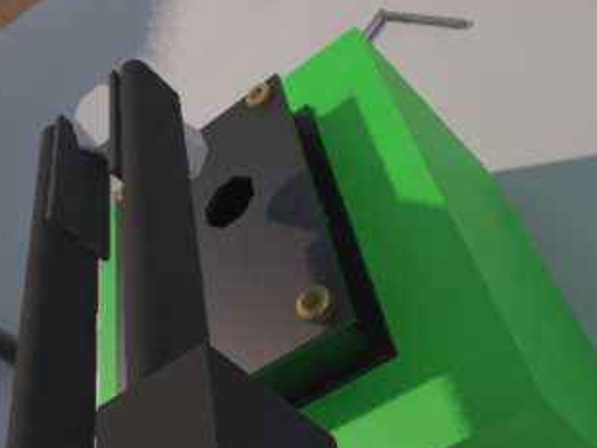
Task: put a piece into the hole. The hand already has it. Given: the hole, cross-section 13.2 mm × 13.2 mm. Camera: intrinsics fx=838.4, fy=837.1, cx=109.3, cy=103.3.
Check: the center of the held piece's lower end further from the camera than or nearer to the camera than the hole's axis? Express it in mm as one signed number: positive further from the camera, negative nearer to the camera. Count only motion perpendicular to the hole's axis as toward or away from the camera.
-1.2
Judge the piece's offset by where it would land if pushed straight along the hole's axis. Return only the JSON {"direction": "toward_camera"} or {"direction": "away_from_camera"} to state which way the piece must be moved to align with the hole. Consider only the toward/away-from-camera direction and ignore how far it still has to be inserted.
{"direction": "away_from_camera"}
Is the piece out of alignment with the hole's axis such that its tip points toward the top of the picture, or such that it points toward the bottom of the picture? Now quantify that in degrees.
9.6° up
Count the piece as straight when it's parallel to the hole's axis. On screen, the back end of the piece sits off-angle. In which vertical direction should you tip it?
Up
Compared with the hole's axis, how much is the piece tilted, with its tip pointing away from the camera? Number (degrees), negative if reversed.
22.2
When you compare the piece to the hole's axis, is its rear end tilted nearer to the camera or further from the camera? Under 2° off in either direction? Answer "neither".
nearer
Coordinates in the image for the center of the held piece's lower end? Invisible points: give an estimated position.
[181, 157]
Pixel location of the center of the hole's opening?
[229, 201]
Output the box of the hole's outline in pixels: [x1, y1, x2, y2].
[205, 176, 254, 228]
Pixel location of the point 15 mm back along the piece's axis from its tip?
[138, 136]
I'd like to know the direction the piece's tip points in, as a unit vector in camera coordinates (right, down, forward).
[0.63, 0.32, 0.71]
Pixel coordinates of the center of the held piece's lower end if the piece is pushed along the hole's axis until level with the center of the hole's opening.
[233, 201]
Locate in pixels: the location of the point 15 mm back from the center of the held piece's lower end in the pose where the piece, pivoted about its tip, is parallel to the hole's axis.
[132, 114]
